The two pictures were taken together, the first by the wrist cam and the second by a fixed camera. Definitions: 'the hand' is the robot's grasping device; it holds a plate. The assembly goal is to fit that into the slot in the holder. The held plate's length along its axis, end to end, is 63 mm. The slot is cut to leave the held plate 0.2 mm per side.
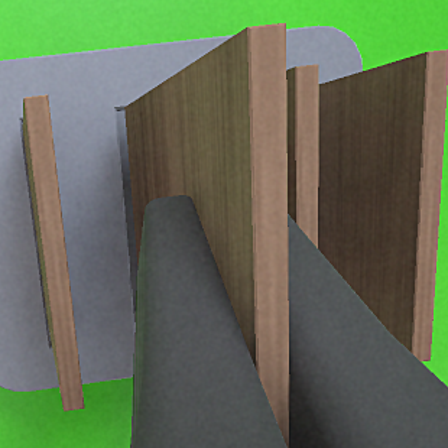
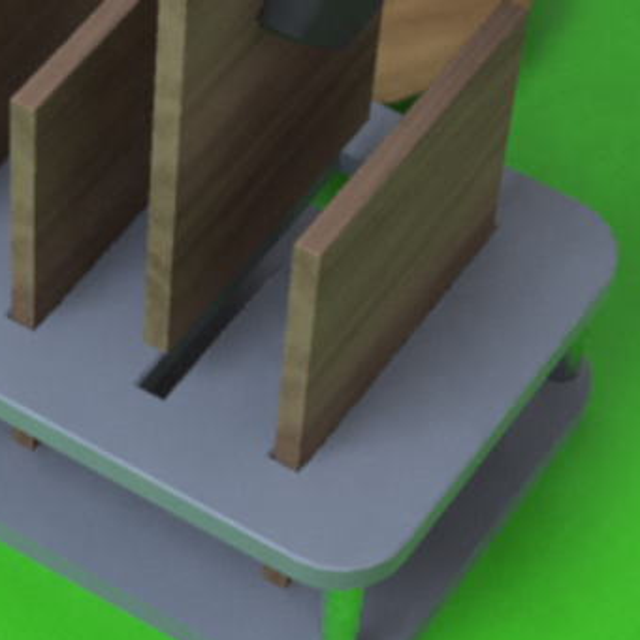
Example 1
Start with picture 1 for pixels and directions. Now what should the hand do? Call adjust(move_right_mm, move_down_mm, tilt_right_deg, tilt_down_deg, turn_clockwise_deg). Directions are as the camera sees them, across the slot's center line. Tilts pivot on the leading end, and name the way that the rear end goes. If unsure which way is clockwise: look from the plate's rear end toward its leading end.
adjust(0.0, -0.2, 0, 0, 0)
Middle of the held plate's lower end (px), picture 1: [143, 231]
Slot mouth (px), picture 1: [135, 227]
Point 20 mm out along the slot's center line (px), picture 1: [156, 236]
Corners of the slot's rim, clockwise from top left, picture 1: [116, 109], [135, 107], [153, 333], [136, 335]
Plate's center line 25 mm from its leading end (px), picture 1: [174, 246]
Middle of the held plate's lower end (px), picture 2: [259, 228]
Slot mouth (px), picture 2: [255, 269]
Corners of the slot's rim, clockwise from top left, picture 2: [340, 148], [366, 160], [164, 397], [137, 383]
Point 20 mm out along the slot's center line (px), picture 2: [264, 159]
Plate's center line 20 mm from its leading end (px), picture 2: [268, 115]
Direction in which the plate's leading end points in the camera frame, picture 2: [-0.02, 0.61, 0.79]
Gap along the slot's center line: 0.74 cm
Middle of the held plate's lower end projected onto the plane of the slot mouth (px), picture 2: [255, 268]
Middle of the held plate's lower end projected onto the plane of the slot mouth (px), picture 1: [136, 228]
